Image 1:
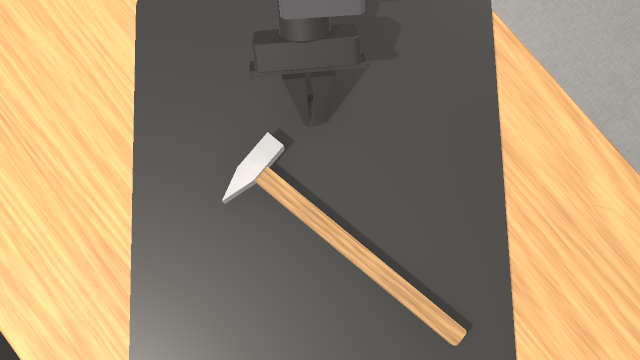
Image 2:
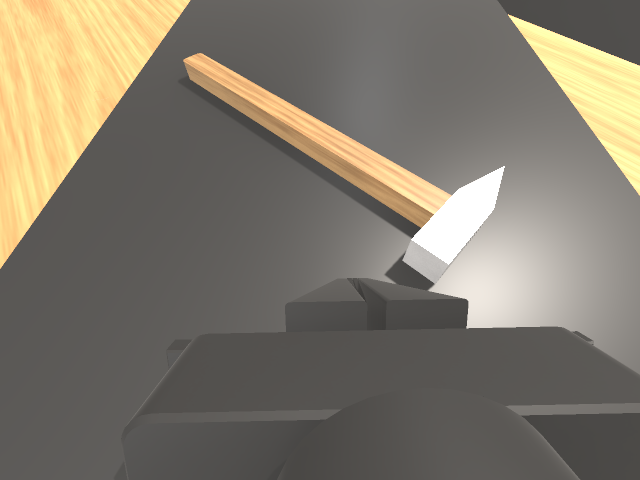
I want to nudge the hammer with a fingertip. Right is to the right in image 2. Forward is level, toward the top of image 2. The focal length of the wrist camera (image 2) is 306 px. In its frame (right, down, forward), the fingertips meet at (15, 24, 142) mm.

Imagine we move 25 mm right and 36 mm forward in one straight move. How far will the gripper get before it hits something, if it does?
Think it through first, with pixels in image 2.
Path of the gripper's tip: (352, 292) to (395, 229)
Height above the table: 10 mm to 10 mm
After 33 mm, a finger hits the hammer at (411, 239).
Answer: About 33 mm

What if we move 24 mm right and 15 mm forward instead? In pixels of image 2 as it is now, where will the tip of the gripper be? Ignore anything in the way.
(399, 263)

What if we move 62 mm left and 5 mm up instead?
(215, 287)
